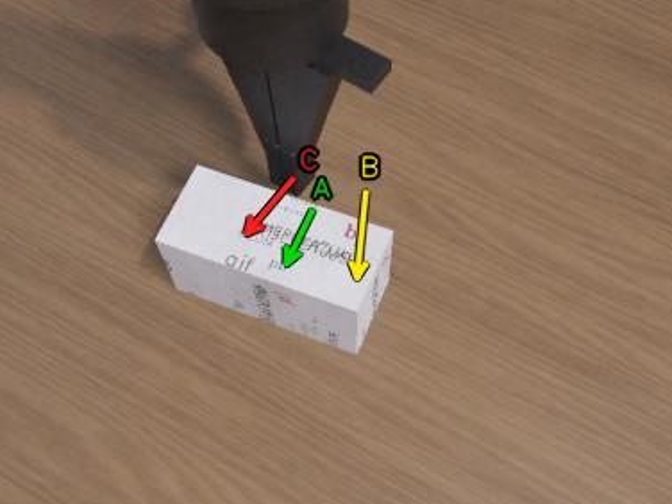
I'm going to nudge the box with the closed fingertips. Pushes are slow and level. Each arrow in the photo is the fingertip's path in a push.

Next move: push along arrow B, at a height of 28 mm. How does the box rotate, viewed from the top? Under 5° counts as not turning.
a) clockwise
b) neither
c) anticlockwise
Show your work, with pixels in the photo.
The push goes from (365, 192) to (357, 277).
In the photo, it goes mostly down.
The center of mass is at (278, 261). Projected to the push's height, it's at (277, 257).
The push's line passes right of the center of mass.
Pushing down, right of the center of mass, turns it clockwise.
Answer: a
